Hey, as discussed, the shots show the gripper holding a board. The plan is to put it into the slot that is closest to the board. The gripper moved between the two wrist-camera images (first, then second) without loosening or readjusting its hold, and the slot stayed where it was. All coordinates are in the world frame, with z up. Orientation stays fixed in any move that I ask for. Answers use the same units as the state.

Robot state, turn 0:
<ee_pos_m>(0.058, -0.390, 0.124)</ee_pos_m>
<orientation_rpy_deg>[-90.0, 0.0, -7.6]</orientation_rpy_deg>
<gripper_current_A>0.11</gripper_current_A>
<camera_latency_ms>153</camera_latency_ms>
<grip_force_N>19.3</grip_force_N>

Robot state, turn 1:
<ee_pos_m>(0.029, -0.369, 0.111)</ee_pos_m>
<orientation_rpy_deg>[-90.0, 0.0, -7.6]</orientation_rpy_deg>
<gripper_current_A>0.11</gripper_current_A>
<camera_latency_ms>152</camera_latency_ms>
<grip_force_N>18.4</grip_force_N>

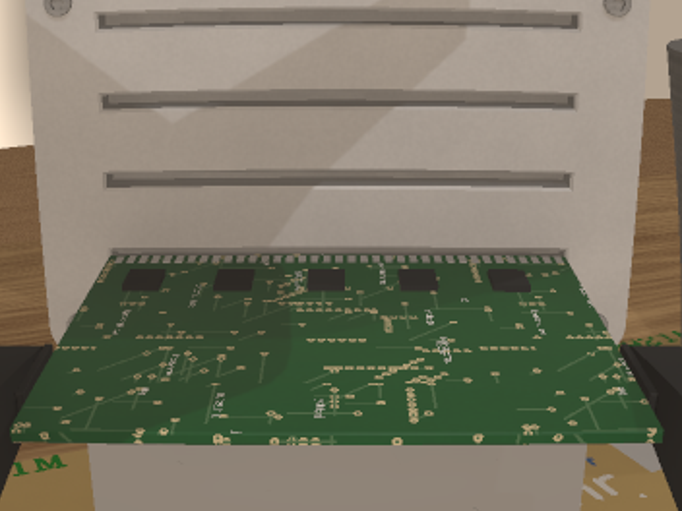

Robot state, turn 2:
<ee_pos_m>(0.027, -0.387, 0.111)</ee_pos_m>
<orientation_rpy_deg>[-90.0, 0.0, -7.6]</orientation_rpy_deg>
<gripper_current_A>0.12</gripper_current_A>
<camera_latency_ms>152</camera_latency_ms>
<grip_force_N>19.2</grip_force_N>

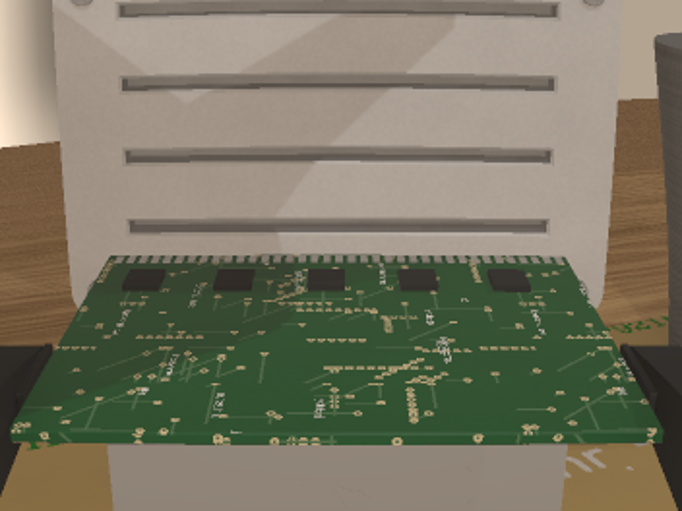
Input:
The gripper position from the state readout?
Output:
(0.027, -0.387, 0.111)

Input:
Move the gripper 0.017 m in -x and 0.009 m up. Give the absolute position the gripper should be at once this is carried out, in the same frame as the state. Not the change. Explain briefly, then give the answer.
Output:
Now at (0.027, -0.387, 0.111)
Move by (-0.017, 0.000, 0.009)
x: 0.027 - 0.017 = 0.010
y: -0.387 + 0.000 = -0.387
z: 0.111 + 0.009 = 0.120
So: (0.010, -0.387, 0.120)

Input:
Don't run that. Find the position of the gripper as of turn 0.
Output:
(0.058, -0.390, 0.124)
